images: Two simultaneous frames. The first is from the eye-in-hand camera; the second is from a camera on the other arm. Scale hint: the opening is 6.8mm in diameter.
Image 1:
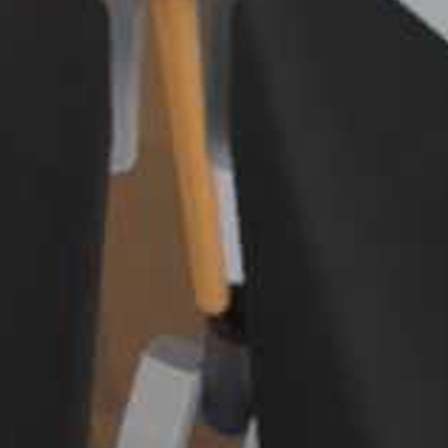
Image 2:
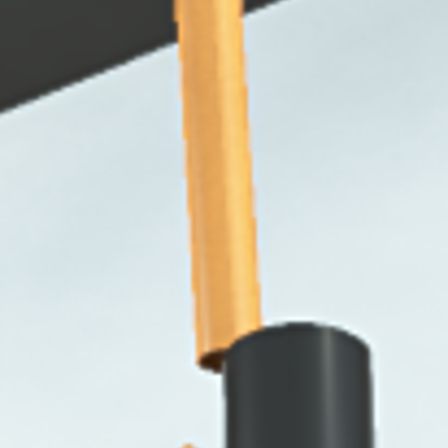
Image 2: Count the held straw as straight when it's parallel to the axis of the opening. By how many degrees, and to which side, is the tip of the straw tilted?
3° to the right
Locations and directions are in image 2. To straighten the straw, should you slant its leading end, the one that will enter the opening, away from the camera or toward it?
toward
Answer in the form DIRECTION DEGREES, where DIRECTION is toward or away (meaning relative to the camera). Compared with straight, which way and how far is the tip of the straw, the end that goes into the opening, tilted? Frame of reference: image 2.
away 7
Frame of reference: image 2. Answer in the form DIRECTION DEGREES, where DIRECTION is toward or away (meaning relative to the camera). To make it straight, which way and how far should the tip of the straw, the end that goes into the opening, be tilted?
toward 7
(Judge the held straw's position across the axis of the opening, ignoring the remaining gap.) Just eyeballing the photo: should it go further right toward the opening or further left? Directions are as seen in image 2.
It should go further right.
